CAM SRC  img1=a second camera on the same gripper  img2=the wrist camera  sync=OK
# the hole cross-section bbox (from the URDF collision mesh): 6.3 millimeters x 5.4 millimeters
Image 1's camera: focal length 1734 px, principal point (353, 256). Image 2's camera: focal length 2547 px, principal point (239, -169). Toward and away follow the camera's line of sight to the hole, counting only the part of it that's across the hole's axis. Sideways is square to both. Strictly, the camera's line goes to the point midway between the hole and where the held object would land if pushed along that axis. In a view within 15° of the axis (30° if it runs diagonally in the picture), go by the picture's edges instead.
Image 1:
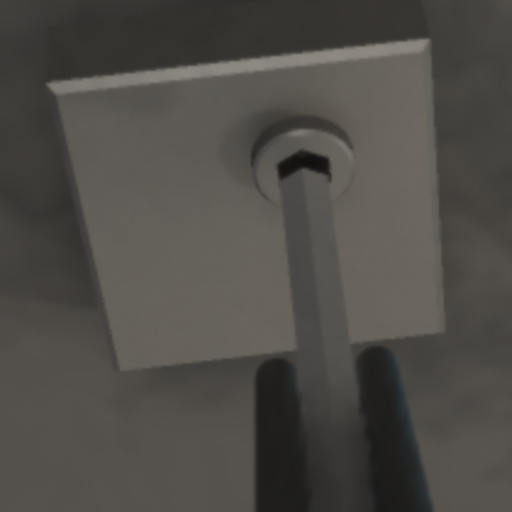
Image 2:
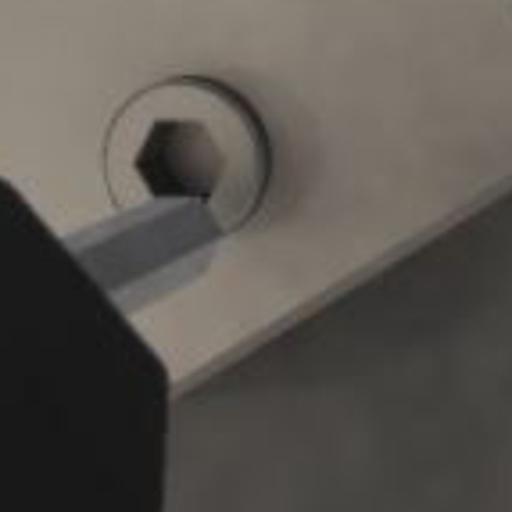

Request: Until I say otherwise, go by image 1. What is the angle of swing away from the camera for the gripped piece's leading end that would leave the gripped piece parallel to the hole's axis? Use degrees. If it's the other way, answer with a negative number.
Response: 0.0

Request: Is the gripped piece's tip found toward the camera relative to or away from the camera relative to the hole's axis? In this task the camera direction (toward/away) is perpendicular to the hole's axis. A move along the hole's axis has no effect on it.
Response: toward

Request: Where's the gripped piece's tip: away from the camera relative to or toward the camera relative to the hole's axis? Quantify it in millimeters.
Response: toward, 4.2 mm

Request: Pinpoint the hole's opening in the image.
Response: (304, 172)

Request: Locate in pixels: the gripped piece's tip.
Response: (304, 187)

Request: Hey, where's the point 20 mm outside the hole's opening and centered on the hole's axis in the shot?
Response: (320, 306)

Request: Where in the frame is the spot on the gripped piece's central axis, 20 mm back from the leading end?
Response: (321, 328)

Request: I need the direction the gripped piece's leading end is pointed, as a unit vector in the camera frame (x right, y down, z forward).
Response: [-0.10, -0.66, 0.74]

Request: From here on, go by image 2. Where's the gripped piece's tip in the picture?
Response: (183, 235)

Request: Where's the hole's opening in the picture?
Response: (180, 163)

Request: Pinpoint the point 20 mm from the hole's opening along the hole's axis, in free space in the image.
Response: (78, 201)

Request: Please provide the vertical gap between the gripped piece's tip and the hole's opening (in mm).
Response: 7.4 mm

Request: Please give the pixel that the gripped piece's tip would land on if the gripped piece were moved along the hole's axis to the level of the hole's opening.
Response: (216, 219)

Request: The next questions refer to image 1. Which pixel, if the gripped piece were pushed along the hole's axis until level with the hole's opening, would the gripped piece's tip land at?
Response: (299, 140)
